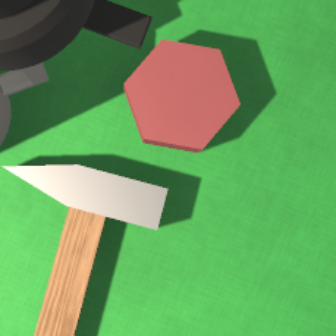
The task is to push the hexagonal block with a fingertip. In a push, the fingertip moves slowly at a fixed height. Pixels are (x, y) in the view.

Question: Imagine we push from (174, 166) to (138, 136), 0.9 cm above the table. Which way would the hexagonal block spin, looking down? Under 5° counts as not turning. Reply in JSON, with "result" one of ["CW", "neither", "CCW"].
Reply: {"result": "CW"}
